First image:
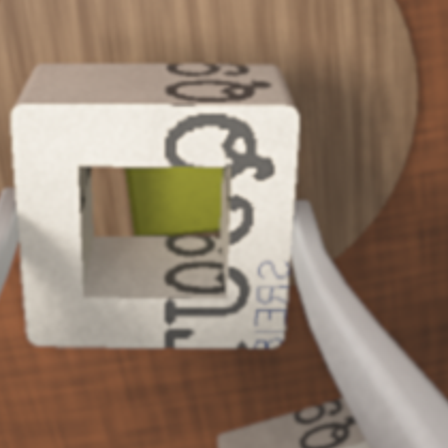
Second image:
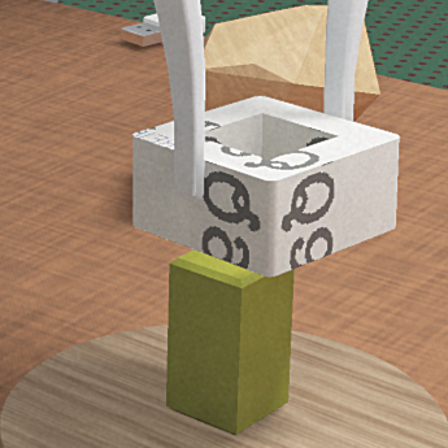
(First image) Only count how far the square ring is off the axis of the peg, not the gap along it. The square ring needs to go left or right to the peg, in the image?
Right
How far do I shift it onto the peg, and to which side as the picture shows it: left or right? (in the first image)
4.1 mm to the right
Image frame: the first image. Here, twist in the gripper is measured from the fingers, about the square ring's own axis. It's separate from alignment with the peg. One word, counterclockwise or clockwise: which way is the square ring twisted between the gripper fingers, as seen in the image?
counterclockwise
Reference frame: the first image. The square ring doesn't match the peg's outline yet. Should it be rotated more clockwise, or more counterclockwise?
It should be rotated more counterclockwise.
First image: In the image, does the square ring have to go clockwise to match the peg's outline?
No.
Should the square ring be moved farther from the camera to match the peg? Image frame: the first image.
Yes
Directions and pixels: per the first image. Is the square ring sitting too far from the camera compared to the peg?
No
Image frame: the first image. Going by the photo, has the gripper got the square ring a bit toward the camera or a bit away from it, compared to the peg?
A bit toward the camera, 5.1 mm.
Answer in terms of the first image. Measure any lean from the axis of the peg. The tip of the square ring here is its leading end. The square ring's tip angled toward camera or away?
toward
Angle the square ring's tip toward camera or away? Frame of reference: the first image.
away
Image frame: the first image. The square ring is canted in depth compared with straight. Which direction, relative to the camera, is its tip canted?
Toward the camera
